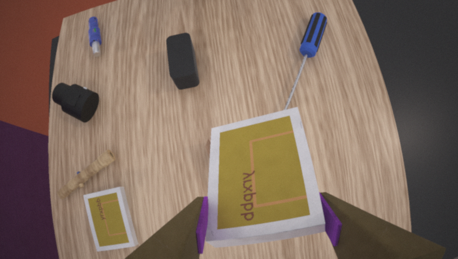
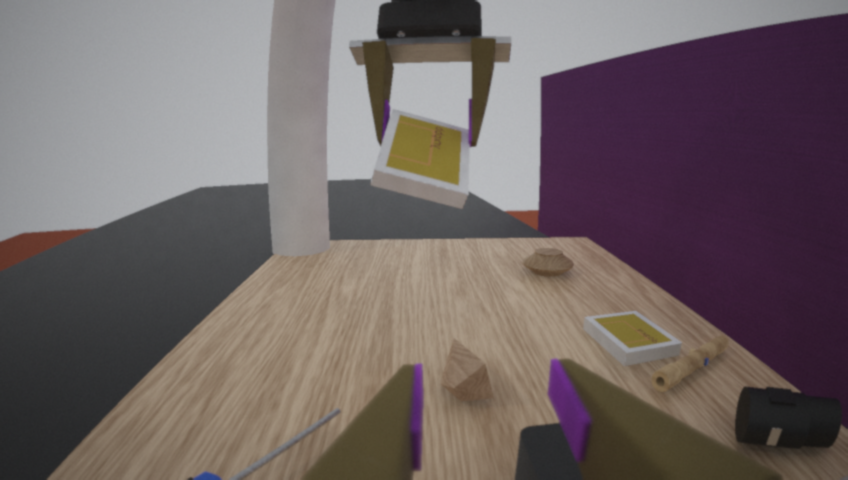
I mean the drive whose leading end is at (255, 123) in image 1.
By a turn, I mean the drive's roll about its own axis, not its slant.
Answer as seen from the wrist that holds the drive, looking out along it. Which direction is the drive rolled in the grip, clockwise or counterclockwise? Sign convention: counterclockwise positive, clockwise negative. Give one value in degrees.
18

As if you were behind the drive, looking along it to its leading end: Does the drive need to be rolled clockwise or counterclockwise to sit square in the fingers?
clockwise
